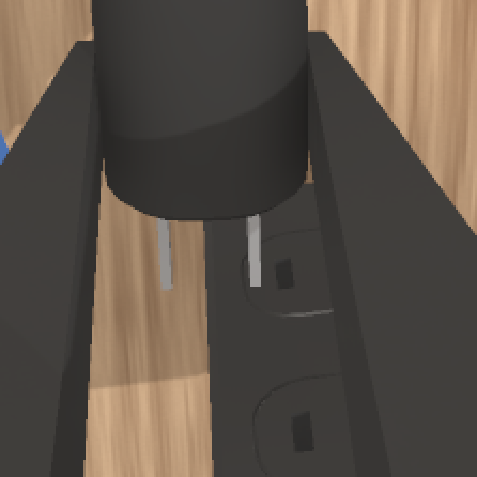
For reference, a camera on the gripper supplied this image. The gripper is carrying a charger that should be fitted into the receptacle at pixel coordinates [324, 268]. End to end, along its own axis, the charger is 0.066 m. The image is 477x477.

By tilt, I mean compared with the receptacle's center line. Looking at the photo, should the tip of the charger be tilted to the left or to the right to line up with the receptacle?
To the right.
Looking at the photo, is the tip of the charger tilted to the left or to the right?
To the left.
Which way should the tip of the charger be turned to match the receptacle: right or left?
Right
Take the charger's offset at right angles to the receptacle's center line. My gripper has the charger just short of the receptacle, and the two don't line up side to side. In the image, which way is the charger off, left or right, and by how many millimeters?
Left, 17 mm
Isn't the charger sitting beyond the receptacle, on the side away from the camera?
No
